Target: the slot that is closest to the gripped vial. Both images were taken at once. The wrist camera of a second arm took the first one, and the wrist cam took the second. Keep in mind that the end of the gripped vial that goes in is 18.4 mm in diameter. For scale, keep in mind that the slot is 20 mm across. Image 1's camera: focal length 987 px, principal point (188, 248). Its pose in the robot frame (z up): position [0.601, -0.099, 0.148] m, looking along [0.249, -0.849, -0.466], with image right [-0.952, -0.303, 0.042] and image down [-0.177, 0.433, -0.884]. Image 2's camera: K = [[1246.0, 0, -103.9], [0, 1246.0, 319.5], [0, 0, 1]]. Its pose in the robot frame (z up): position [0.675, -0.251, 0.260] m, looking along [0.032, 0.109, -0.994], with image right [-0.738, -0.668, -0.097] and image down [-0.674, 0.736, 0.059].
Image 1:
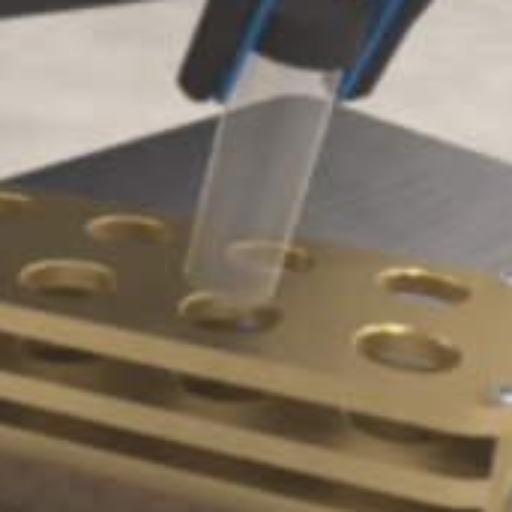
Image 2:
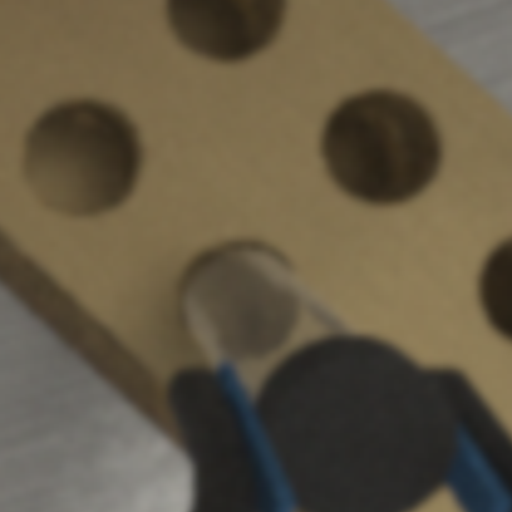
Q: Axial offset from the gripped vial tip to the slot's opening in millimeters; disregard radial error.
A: 7.2 mm
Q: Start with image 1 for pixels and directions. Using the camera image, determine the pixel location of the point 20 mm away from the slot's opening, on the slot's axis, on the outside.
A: (240, 220)
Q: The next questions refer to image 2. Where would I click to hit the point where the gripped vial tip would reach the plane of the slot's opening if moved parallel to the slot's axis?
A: (228, 304)
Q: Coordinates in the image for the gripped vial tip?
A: (240, 302)
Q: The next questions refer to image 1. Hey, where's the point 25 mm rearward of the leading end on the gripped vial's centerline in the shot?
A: (256, 182)
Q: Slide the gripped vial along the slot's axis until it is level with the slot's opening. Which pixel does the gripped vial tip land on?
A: (224, 314)
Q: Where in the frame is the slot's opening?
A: (230, 311)
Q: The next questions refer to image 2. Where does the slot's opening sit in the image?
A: (239, 298)
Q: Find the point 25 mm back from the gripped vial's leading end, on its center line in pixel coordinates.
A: (279, 347)
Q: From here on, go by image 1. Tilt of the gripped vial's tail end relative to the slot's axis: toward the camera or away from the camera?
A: Toward
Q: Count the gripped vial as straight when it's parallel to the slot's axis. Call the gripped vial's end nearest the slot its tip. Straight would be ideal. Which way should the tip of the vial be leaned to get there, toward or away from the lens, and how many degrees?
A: Toward the lens, 17.3°
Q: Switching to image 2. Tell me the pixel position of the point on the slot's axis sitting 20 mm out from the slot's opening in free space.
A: (274, 290)
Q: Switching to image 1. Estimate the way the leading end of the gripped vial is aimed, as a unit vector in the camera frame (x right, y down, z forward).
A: [-0.18, 0.77, 0.61]
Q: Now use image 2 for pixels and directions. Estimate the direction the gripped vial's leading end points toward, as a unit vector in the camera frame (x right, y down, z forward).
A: [0.04, -0.28, 0.96]
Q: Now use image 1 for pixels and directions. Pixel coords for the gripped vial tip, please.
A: (228, 282)
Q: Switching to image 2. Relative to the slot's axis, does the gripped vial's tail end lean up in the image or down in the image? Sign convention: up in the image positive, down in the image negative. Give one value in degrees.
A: -17.7
